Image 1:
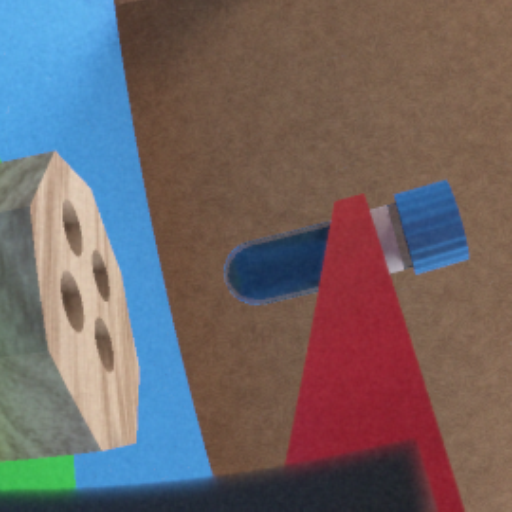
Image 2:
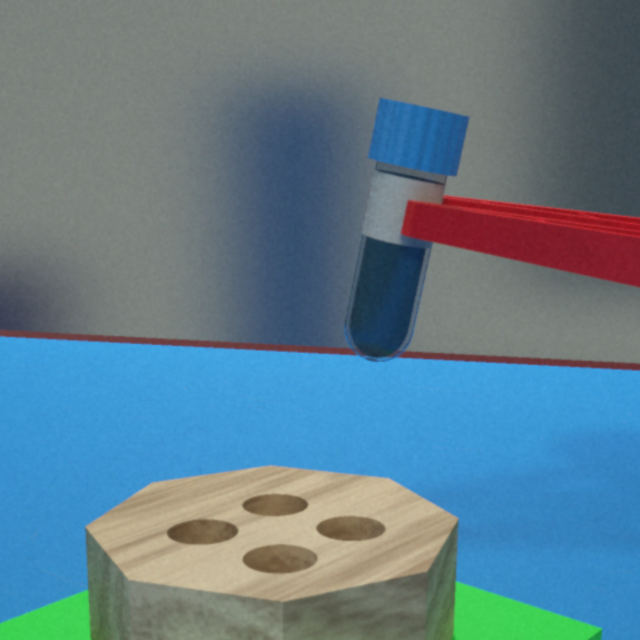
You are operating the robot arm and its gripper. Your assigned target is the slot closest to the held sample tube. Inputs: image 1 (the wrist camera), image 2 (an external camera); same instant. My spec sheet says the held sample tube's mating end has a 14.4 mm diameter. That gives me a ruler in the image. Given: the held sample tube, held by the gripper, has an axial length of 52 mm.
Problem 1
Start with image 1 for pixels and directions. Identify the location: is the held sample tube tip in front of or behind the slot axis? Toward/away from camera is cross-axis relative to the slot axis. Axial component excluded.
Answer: in front
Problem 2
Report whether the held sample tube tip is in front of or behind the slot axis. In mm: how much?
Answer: in front, 3.6 mm
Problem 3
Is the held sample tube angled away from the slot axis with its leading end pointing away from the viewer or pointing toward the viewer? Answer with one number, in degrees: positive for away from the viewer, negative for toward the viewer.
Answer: 10
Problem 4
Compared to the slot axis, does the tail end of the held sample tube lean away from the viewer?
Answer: no
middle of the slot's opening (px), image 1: (72, 301)
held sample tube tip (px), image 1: (226, 279)
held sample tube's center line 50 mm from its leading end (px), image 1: (449, 221)
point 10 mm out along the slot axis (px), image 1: (113, 294)
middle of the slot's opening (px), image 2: (351, 528)
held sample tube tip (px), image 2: (371, 360)
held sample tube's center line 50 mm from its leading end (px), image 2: (422, 116)
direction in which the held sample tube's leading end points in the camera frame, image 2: [-0.20, 0.95, 0.25]
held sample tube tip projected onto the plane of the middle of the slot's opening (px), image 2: (368, 525)
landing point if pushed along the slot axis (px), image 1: (69, 310)
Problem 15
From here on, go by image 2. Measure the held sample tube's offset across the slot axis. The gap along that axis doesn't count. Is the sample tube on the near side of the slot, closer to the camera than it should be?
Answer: No
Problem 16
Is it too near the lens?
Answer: No
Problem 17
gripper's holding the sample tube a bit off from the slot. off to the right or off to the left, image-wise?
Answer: to the right
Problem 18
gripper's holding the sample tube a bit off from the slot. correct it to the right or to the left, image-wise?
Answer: to the left
